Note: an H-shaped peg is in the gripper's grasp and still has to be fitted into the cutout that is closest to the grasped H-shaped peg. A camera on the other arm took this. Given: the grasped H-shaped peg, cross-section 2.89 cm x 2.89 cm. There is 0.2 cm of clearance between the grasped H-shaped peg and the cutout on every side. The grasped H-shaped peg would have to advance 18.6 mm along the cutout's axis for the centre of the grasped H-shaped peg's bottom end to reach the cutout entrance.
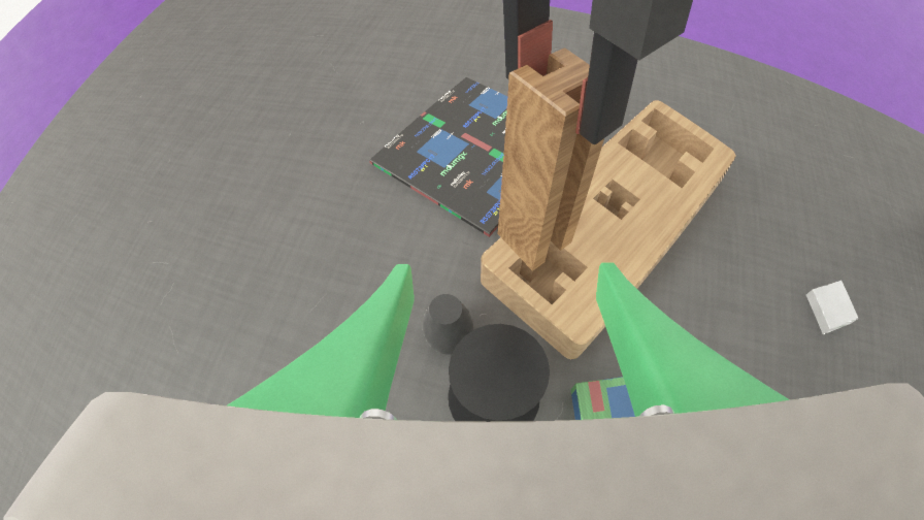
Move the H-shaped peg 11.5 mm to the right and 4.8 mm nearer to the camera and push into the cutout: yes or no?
No. Twist the H-shaped peg 8° anticlockwise, as seen from its top. Then make that move, and guide it straight in.
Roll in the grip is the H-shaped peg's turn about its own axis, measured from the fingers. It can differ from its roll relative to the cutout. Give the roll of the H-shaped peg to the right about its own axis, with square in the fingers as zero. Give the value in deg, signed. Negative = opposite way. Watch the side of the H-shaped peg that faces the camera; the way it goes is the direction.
-1
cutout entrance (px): (548, 267)
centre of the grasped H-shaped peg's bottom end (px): (534, 239)
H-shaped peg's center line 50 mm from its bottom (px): (546, 181)
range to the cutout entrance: 27.6 cm
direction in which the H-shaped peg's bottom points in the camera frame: [0.02, 0.49, 0.87]
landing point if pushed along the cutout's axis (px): (531, 256)
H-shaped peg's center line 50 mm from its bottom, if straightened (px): (546, 181)
